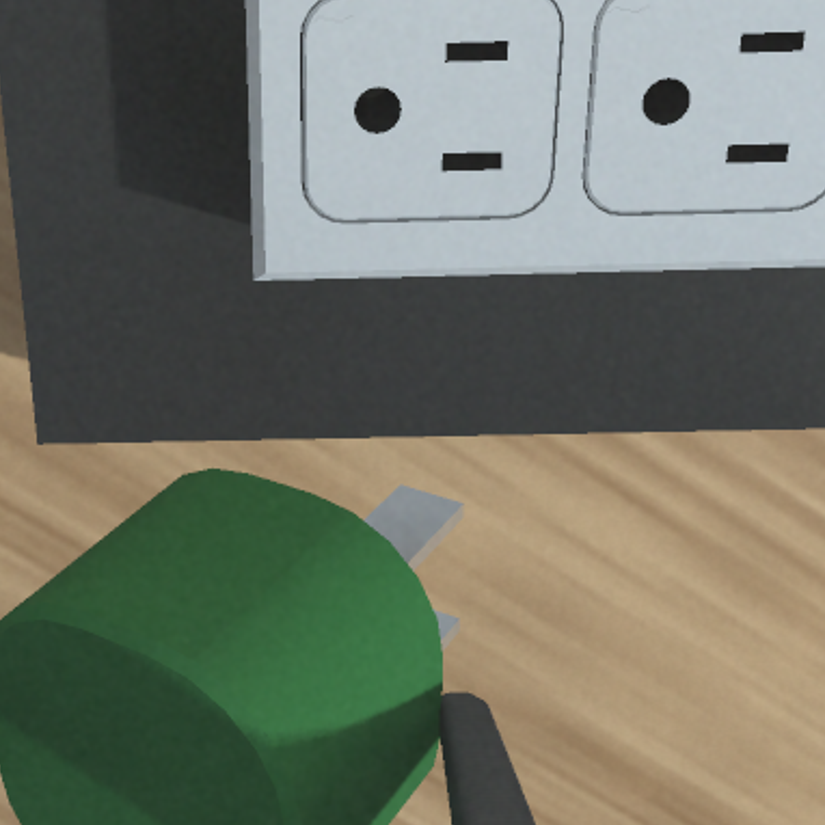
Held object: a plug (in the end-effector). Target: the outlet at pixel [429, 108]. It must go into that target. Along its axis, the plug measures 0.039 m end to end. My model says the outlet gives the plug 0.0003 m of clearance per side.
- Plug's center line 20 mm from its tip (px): (267, 658)

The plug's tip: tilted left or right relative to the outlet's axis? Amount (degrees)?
33 deg right

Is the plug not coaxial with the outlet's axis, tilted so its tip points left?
No
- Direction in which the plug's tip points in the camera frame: [0.57, -0.44, 0.70]
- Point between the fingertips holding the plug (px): (219, 712)

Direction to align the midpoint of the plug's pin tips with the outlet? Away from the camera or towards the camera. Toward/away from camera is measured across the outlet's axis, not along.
Towards

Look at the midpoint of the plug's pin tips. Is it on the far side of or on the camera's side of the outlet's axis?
Far side
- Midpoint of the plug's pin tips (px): (382, 541)

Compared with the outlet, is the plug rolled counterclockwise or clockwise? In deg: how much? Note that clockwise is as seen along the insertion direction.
0 deg
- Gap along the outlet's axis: 48.8 mm
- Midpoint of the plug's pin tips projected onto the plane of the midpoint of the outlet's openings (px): (354, 332)
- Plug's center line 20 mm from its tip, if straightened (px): (400, 670)
